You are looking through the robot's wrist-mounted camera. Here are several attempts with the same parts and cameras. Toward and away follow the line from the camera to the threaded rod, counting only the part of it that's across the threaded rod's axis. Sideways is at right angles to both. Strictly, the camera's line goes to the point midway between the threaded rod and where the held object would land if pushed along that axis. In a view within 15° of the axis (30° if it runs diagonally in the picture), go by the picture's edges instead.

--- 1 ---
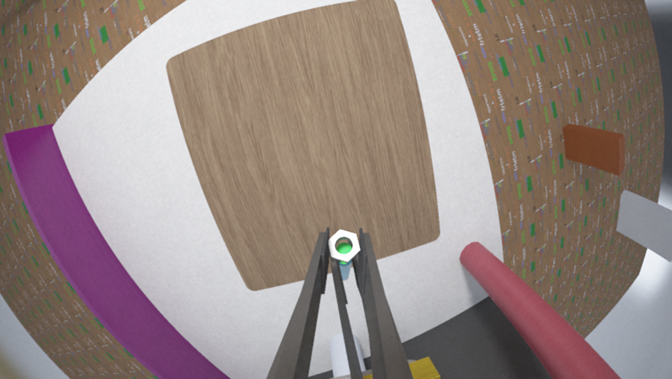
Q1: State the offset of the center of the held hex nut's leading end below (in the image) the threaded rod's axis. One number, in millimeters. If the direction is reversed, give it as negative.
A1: -0.2
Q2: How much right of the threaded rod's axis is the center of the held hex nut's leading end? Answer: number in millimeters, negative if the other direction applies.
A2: 0.0
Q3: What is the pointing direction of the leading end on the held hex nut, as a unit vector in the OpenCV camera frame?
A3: [0.06, 0.39, 0.92]

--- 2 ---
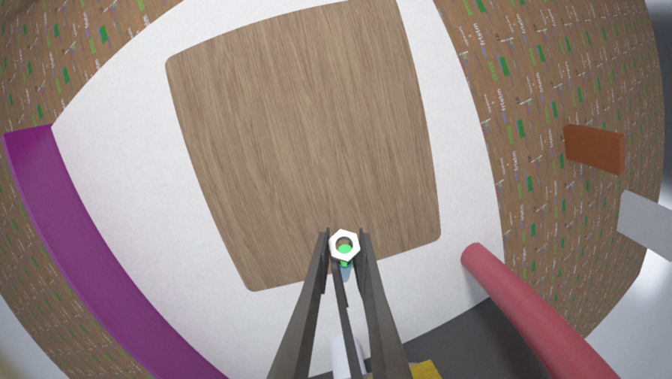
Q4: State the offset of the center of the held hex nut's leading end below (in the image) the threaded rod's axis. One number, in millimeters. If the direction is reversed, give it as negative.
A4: -1.9
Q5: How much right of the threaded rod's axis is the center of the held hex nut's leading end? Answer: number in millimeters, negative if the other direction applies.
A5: -0.5
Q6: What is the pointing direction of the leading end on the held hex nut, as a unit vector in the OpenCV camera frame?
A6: [0.03, 0.41, 0.91]

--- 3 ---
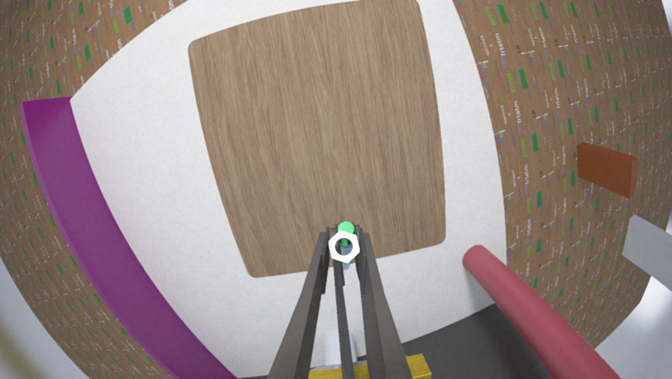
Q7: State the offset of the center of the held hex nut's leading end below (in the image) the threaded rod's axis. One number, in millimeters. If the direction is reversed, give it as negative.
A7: 9.6
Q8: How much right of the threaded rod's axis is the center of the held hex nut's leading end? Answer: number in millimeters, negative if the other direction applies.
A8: -1.2
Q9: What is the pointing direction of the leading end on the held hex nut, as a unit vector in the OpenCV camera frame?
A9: [0.04, 0.30, 0.95]

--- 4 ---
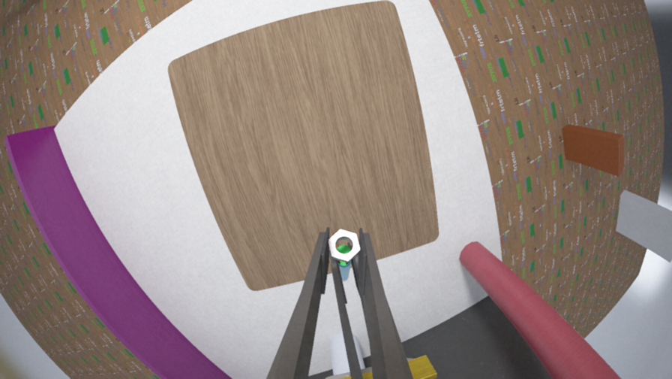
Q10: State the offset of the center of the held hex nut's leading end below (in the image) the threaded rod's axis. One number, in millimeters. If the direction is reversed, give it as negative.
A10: 0.0
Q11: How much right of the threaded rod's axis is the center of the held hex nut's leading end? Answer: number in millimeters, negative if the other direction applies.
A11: 0.0
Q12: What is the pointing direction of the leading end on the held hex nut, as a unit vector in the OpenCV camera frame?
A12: [0.03, 0.41, 0.91]

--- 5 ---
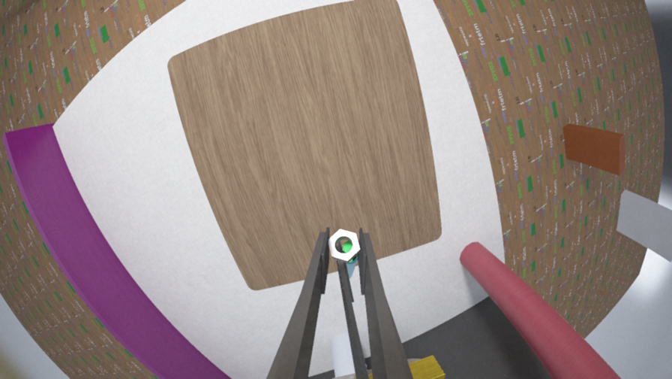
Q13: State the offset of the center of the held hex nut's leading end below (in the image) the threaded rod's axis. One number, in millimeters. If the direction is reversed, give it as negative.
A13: 0.8
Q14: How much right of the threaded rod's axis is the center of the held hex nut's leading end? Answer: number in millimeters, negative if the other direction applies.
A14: -3.2
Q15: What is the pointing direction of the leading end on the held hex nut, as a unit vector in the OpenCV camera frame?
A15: [0.08, 0.43, 0.90]

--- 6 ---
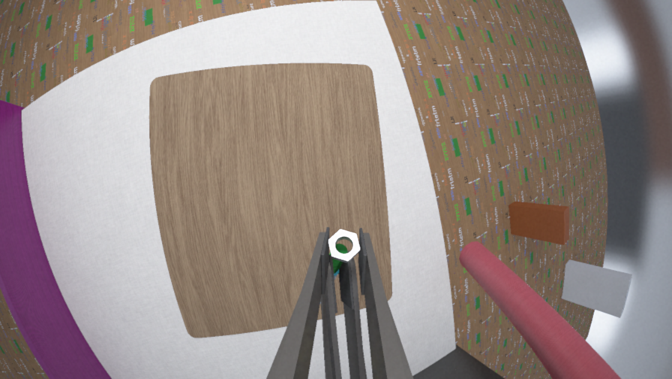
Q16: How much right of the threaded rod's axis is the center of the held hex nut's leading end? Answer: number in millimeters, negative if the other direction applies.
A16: 1.2
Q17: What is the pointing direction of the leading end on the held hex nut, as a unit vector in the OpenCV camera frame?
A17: [0.03, 0.41, 0.91]

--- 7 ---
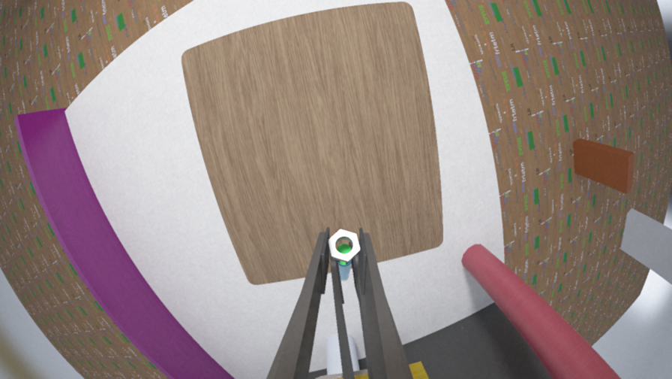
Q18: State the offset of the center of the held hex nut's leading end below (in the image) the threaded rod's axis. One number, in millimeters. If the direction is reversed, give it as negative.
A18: 0.0
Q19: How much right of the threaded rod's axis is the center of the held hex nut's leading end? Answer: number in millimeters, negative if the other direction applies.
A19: -0.1
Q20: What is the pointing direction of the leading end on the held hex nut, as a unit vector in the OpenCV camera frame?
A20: [0.03, 0.41, 0.91]

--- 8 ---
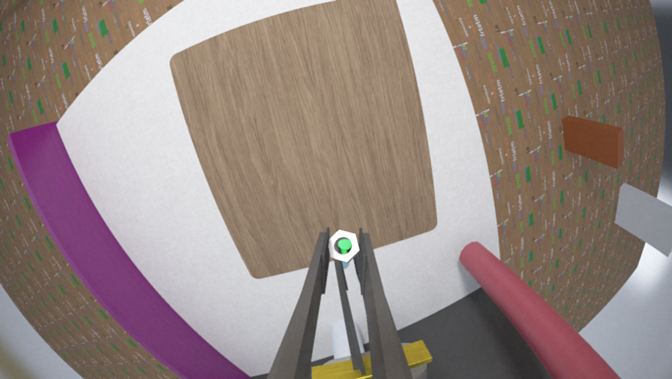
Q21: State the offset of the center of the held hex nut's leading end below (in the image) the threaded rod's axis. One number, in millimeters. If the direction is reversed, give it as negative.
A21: 6.0
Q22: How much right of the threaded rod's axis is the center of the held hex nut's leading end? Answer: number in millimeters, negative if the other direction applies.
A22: -0.3
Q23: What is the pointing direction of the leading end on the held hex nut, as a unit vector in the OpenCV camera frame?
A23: [0.16, 0.36, 0.92]
